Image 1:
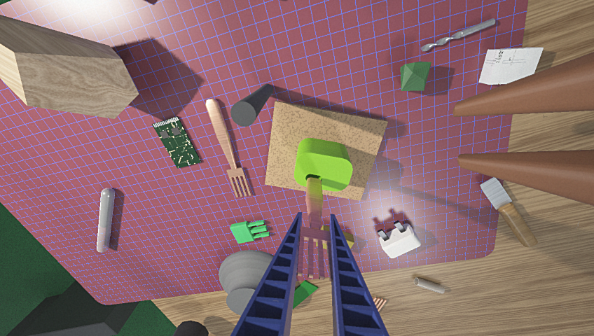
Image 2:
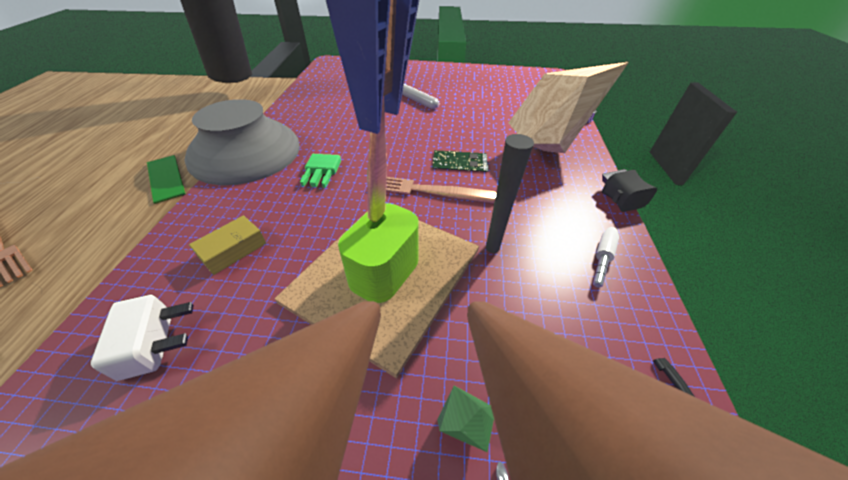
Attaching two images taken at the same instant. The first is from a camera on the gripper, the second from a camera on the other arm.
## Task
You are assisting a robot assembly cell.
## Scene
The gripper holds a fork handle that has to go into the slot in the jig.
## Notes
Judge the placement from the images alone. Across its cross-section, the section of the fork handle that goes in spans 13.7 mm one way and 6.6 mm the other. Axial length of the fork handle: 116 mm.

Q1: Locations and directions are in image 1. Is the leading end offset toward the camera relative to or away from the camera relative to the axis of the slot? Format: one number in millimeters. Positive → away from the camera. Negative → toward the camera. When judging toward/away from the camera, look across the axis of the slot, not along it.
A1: -0.4
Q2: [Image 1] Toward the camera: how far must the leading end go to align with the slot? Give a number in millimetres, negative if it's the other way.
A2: -0.4
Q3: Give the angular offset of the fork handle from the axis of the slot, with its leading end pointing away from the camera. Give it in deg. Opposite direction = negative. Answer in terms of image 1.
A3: +7
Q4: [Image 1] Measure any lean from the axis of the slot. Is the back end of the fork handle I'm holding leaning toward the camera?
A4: Yes.
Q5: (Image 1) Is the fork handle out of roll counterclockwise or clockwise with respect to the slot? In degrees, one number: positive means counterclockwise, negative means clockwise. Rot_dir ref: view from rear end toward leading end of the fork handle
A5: 0
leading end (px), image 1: (314, 179)
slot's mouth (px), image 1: (313, 178)
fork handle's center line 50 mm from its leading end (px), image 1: (314, 207)
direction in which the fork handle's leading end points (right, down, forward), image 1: [0.06, -0.35, 0.93]
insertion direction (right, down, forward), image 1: [0.06, -0.46, 0.89]
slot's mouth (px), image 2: (376, 220)
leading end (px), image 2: (376, 217)
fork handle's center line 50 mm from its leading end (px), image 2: (377, 150)
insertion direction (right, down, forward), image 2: [-0.01, 0.68, 0.73]
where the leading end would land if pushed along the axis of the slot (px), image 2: (376, 221)
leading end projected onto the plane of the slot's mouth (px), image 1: (314, 178)
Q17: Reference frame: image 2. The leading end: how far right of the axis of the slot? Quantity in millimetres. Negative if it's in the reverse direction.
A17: +0.3
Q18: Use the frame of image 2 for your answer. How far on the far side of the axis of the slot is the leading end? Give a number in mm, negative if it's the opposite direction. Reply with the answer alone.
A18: -0.3
